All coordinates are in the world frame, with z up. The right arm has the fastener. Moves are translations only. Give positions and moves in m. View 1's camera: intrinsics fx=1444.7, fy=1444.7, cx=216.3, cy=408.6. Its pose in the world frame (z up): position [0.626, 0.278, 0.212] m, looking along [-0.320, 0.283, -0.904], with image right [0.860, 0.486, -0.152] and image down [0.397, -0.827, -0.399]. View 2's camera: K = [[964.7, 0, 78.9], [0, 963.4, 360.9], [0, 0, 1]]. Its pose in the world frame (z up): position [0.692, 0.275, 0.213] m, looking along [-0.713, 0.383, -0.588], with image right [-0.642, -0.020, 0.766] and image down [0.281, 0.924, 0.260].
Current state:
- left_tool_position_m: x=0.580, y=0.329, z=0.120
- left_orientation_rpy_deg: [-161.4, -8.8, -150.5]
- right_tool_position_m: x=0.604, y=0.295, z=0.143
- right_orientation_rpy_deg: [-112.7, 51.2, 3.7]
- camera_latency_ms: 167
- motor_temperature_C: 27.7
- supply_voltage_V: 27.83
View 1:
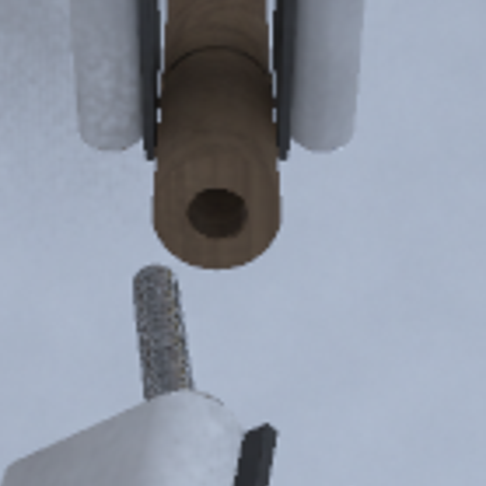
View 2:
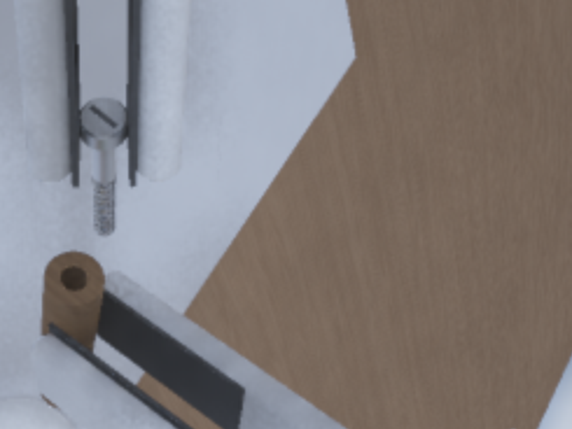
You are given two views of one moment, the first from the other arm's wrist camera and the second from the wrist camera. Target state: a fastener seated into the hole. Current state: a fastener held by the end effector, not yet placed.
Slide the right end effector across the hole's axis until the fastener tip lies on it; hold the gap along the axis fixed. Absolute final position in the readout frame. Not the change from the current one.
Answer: x=0.608, y=0.296, z=0.141

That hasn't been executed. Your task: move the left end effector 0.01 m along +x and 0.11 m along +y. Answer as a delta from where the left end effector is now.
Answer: x=0.010, y=0.110, z=0.000
